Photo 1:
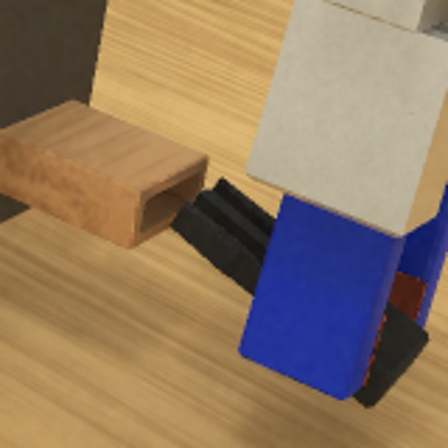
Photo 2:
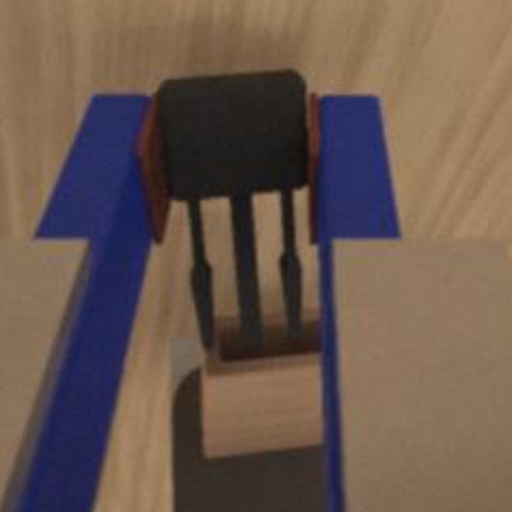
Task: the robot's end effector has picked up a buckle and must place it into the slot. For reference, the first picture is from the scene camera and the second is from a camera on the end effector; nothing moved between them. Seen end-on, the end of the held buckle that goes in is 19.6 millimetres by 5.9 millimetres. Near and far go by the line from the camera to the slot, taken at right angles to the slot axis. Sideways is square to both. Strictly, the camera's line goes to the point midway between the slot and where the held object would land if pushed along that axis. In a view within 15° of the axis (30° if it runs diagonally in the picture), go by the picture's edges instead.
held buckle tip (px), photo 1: [196, 200]
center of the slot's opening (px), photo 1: [170, 202]
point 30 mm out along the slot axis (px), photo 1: [310, 262]
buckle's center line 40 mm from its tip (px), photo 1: [363, 341]
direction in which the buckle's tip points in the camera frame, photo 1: [-0.75, -0.58, 0.32]
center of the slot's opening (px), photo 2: [273, 339]
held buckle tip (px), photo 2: [251, 333]
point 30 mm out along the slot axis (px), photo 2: [287, 236]
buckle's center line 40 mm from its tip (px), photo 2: [235, 130]
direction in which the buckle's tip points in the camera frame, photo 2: [0.04, 0.95, 0.31]
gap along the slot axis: 3.0 mm
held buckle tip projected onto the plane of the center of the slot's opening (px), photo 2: [250, 342]
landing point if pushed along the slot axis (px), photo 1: [182, 195]
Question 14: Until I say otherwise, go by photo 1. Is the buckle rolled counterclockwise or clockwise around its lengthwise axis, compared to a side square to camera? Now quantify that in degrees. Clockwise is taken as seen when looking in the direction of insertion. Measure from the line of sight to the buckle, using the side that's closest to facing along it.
counterclockwise, 29°
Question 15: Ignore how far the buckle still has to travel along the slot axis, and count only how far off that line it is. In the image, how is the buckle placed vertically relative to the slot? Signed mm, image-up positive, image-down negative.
+2.1 mm
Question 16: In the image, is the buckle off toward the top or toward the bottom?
Top
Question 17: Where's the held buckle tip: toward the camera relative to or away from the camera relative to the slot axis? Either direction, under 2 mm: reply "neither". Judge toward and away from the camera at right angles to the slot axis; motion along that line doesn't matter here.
away
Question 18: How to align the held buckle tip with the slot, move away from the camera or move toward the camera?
toward
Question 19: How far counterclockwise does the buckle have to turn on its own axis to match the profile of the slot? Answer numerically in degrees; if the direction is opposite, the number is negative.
2
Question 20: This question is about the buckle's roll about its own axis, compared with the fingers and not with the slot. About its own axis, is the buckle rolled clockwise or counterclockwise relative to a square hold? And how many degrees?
counterclockwise, 8°
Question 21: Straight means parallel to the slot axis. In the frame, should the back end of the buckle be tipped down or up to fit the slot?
up
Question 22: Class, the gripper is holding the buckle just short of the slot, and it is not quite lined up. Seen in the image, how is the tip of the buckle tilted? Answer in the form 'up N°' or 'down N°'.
up 17°
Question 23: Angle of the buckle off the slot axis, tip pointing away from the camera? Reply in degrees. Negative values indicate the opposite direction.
-14
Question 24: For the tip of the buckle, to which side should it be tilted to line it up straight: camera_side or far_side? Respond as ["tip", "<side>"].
["tip", "far_side"]
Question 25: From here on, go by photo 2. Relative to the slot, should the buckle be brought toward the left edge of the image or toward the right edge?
It should be brought toward the right edge.
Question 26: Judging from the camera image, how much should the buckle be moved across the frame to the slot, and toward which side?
4.2 mm toward the right
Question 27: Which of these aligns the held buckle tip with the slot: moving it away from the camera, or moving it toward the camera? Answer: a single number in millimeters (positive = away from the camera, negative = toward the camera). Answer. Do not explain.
1.1
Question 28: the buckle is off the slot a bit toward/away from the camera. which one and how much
toward, 1.1 mm
